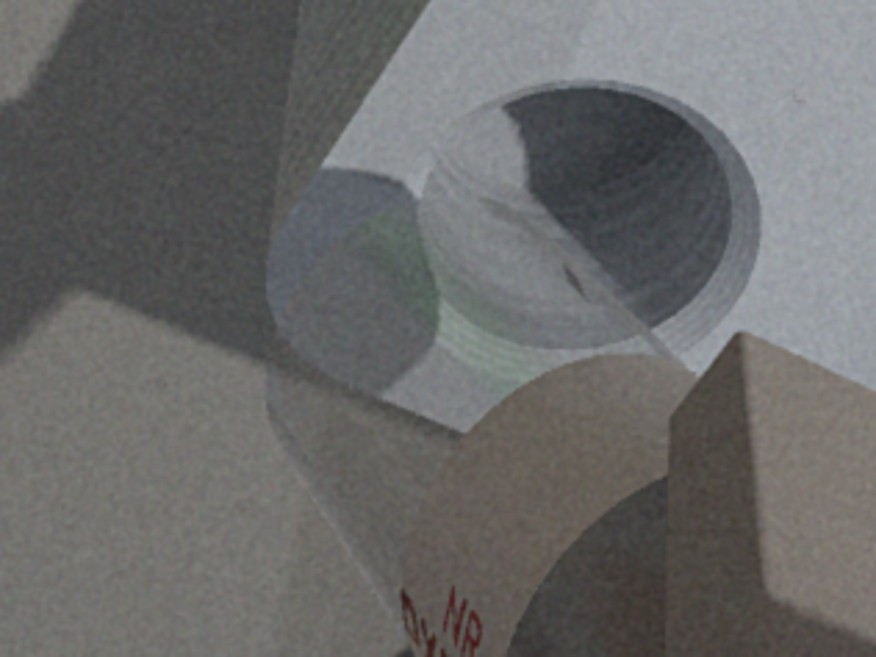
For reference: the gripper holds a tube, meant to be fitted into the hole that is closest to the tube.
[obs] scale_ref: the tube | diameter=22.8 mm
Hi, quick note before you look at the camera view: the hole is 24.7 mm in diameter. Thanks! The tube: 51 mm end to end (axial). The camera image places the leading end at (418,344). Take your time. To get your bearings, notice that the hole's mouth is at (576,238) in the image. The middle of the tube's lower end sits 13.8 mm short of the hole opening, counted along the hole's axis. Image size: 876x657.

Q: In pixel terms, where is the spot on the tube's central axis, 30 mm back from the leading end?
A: (616,576)
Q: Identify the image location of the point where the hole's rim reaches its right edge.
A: (735,229)
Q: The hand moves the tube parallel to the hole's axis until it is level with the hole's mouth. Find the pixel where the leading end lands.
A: (421,221)
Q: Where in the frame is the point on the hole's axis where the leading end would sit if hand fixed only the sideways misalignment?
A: (587,360)
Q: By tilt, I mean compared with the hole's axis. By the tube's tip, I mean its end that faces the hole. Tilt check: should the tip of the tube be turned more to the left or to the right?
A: right
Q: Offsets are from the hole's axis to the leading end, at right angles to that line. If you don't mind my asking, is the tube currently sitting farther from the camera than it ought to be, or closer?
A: closer
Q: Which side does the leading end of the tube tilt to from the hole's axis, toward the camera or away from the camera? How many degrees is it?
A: Away, 10°
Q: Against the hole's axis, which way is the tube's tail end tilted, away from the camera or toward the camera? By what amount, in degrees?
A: Toward, 10°
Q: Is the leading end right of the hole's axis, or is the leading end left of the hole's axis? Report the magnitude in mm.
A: Left, 11.8 mm
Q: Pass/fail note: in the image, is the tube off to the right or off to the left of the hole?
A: Off to the left
